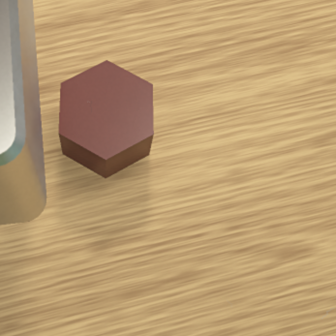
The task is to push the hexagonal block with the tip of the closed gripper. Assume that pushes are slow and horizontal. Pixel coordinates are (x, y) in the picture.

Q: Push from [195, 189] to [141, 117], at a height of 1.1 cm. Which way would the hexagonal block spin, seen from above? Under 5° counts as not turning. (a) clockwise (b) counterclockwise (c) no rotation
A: b
